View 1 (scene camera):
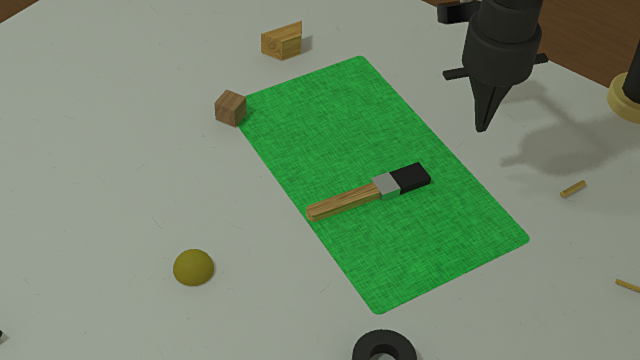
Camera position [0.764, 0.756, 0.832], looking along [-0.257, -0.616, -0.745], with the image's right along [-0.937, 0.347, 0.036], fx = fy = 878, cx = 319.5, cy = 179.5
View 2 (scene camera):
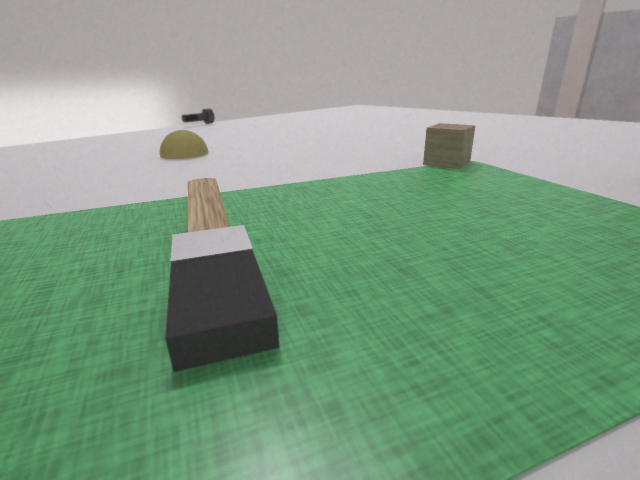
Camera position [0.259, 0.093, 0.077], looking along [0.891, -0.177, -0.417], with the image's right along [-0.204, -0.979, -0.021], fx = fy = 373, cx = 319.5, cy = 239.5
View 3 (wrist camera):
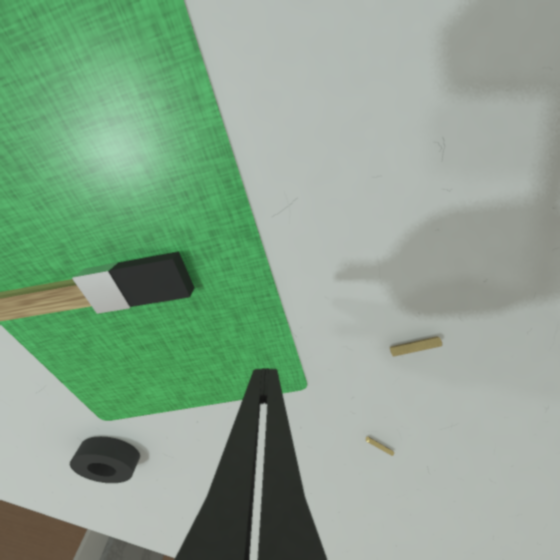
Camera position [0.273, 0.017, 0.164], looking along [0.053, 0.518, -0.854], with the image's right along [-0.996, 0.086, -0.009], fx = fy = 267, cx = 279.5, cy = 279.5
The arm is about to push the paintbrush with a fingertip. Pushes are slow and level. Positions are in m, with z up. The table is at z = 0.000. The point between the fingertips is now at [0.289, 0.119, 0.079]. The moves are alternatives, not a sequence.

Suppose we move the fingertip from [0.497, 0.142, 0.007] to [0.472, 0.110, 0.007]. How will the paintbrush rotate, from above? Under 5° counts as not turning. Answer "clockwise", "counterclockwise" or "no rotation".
clockwise

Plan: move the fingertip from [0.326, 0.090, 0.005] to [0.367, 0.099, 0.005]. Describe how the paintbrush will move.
It slides along with almost no turn.

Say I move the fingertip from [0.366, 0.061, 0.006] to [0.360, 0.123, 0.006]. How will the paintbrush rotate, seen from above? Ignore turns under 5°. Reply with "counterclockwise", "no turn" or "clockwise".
clockwise

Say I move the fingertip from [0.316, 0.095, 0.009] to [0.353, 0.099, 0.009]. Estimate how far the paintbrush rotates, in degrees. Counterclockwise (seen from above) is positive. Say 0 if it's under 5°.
0
